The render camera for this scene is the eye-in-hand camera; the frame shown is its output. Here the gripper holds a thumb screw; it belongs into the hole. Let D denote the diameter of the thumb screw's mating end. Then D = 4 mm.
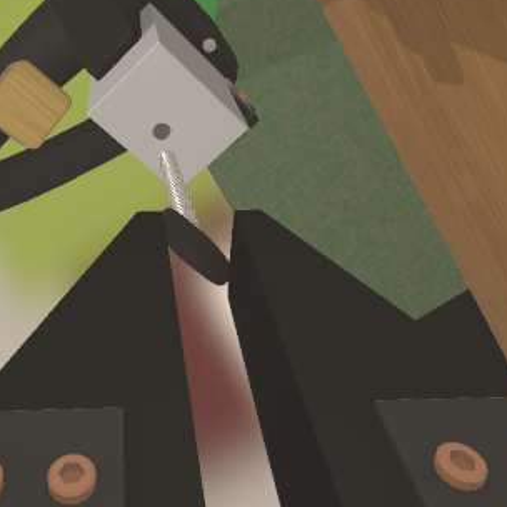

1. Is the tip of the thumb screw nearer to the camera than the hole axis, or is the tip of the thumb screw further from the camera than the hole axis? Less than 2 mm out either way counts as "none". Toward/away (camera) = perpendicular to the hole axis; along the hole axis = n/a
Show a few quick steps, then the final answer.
Tip at (166, 157), hole at (161, 131)
Gap along the axis ≈ 23.1 mm
Pushed straight in, it lands at (159, 118)
Its miss has a component of 12.7 px nearer to the camera
Scale that way ≈ 3.6 px/mm
Offset = 12.7 / 3.6 = 3.5 mm
Answer: nearer

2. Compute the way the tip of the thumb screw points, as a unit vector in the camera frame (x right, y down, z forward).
[-0.10, -0.44, 0.89]

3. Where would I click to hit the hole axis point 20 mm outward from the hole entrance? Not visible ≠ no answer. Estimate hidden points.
(167, 165)

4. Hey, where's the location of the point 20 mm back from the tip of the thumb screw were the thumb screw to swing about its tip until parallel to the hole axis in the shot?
(174, 202)

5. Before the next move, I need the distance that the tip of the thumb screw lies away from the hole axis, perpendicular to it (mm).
3.5
